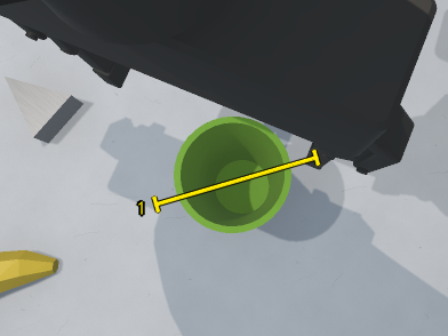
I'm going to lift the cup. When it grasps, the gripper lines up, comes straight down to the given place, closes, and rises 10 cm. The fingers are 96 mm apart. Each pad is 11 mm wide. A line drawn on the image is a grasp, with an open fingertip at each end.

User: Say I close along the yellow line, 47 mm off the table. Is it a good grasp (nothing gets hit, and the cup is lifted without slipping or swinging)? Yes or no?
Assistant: Yes
